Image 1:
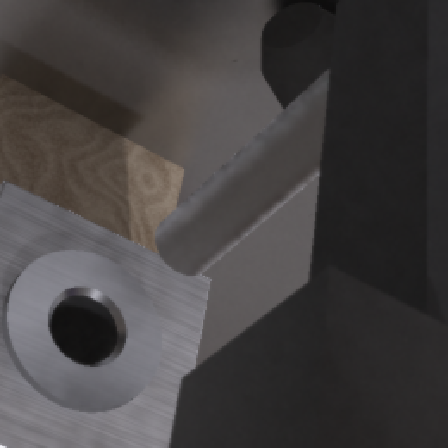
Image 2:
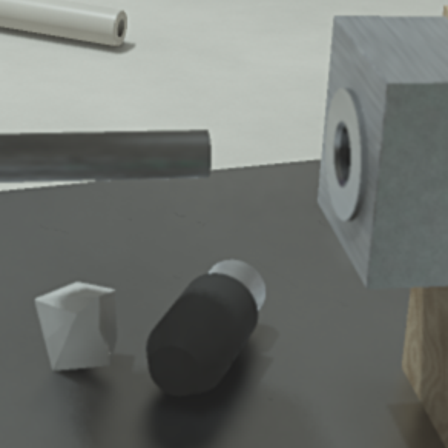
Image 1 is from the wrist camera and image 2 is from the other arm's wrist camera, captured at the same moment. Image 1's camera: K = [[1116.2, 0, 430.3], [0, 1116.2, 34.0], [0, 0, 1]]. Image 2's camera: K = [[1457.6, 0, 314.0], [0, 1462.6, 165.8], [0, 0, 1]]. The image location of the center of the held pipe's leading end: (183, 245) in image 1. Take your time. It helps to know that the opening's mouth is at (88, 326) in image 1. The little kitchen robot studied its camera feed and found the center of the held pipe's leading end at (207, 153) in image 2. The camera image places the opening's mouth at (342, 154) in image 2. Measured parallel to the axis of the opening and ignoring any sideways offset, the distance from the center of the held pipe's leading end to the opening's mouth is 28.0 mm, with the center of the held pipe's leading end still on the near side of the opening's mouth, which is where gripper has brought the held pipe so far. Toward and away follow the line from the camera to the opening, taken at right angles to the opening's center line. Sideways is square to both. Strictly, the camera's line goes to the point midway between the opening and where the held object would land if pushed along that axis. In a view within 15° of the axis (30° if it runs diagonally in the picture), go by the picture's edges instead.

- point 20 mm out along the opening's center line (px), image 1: (155, 267)
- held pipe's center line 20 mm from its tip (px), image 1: (262, 176)
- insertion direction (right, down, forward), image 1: [-0.66, 0.57, 0.49]
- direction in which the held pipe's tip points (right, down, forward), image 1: [-0.66, 0.57, 0.49]
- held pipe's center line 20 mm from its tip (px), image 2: (107, 155)
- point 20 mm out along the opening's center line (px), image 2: (246, 156)
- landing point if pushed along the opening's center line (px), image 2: (342, 150)
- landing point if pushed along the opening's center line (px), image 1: (87, 330)
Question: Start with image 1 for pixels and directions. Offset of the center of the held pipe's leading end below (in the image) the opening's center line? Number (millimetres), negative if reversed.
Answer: 0.4
